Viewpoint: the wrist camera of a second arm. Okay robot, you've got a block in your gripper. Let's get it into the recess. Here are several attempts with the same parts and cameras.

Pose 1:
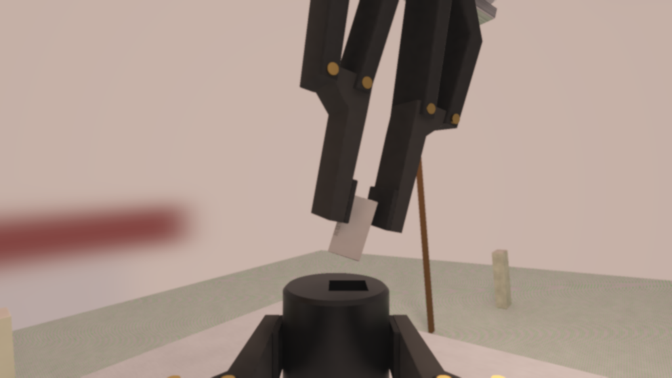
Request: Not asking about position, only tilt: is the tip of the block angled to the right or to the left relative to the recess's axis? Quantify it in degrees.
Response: left, 17 deg
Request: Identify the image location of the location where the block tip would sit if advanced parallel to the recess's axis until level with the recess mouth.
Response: [343, 280]

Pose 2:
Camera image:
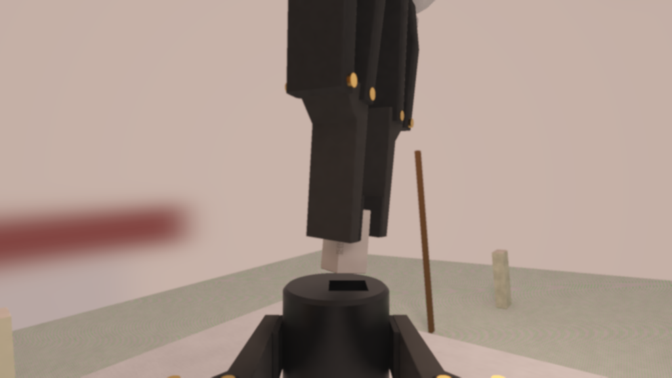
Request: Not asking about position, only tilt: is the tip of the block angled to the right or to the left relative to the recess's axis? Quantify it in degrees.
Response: left, 4 deg
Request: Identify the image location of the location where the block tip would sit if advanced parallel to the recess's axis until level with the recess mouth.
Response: [343, 285]

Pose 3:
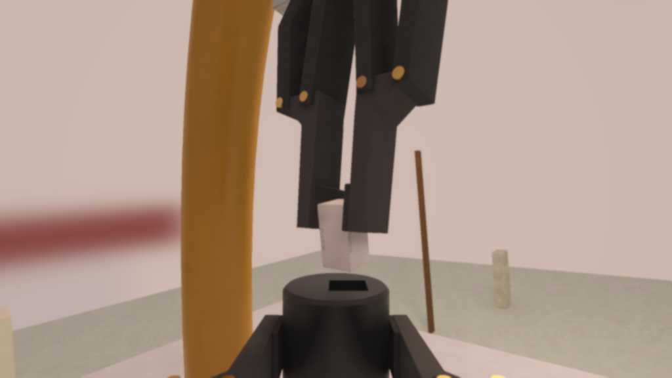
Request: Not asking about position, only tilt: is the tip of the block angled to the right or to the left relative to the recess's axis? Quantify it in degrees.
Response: right, 4 deg
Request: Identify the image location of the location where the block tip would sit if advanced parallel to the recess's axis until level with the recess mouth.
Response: [346, 286]

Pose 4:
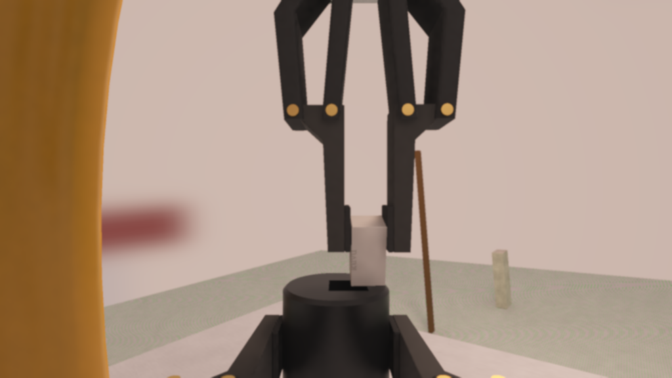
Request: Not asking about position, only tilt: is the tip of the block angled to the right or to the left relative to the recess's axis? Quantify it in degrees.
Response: left, 1 deg
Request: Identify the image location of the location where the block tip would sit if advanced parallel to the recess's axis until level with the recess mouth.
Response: [366, 282]

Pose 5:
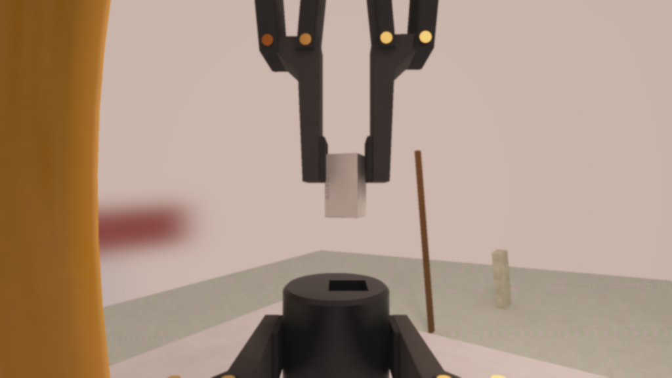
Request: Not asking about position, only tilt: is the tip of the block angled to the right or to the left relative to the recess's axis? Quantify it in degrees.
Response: 0 deg
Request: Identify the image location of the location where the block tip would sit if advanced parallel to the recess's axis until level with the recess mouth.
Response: [346, 284]

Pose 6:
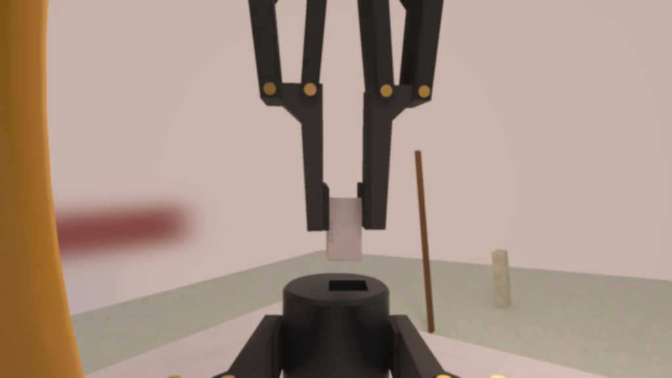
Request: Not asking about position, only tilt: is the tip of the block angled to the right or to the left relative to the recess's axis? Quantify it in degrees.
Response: 0 deg
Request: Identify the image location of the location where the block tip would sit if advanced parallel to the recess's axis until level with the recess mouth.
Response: [343, 282]

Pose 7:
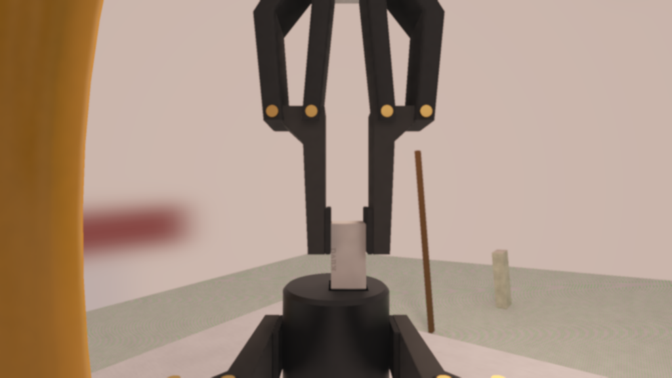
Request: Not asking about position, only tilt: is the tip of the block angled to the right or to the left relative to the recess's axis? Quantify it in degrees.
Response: 0 deg
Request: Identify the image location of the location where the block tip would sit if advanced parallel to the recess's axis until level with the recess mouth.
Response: [347, 285]

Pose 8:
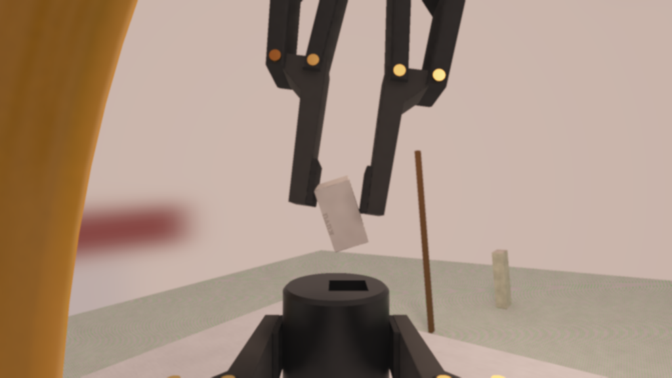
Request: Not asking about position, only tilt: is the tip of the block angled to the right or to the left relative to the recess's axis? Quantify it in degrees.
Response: right, 17 deg
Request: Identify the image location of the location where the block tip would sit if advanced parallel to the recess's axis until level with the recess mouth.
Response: [351, 286]
